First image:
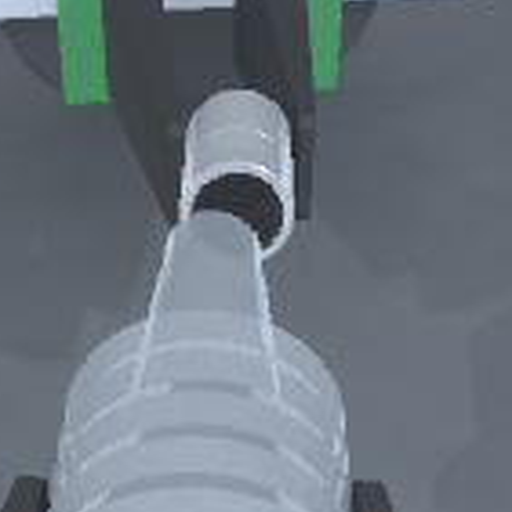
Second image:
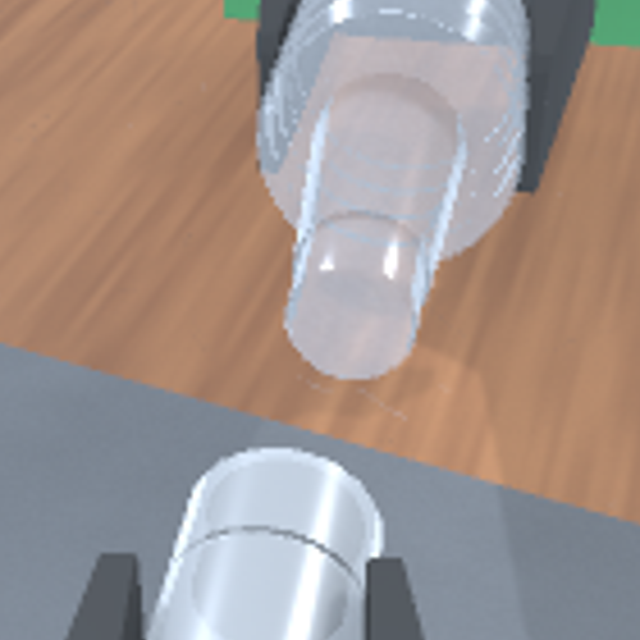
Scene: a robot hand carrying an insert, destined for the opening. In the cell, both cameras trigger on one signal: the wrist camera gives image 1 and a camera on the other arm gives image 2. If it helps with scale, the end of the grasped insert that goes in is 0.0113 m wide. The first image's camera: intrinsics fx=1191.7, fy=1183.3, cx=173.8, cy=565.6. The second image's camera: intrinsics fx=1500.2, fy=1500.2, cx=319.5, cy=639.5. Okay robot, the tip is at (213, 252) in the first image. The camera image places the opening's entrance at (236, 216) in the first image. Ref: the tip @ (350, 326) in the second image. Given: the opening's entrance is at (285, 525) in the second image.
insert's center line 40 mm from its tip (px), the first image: (202, 465)
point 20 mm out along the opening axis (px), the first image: (234, 296)
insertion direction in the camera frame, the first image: [0.05, -0.70, 0.71]
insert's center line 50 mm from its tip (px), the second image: (402, 86)
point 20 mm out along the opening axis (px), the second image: (318, 384)
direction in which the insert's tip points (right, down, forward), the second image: [-0.13, 0.68, -0.72]
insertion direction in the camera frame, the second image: [-0.13, 0.68, -0.73]
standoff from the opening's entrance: 20.2 mm
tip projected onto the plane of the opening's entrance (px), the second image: (320, 466)
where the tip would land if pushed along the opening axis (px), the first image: (216, 174)
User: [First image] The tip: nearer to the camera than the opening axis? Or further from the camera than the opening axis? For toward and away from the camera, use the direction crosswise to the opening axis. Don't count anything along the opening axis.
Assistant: nearer
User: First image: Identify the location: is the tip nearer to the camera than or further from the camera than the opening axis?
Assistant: nearer
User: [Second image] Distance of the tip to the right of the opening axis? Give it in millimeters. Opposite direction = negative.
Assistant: 1.6
